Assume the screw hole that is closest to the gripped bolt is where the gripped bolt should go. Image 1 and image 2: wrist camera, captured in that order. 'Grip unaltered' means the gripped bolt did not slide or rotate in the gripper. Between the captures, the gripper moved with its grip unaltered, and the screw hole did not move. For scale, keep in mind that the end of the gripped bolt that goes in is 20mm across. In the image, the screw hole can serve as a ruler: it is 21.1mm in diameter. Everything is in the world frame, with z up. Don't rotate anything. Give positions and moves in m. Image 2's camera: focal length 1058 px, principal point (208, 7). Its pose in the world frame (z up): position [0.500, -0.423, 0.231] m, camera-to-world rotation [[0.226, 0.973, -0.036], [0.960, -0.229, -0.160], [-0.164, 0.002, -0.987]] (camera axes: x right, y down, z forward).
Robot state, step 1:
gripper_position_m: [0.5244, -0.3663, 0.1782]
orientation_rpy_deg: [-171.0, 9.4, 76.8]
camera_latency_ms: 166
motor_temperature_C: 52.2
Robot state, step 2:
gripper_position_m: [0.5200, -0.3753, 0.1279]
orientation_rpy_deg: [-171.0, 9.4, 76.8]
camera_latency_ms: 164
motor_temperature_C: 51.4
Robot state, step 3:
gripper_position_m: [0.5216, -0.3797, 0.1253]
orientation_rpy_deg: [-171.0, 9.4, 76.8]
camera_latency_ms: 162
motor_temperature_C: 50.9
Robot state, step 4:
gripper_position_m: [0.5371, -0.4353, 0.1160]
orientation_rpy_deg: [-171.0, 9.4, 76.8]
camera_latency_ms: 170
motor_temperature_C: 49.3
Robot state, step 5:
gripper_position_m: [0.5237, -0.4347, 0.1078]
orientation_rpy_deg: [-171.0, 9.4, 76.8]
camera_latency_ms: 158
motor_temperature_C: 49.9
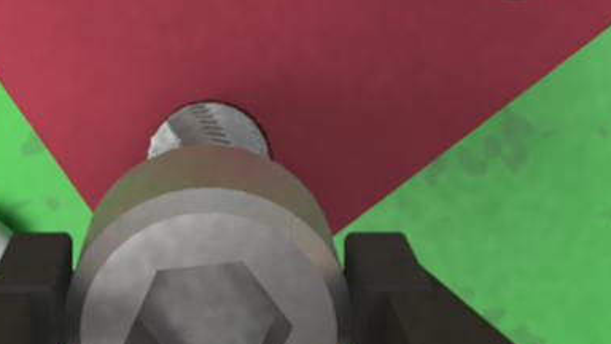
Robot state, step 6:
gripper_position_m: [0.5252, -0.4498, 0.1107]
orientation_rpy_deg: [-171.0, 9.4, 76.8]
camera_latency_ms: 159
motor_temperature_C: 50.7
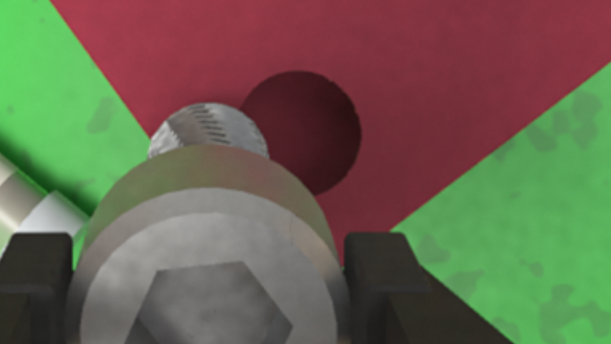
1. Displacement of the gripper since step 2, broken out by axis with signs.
[0.0052, -0.0745, -0.0172]
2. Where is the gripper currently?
[0.5252, -0.4498, 0.1107]
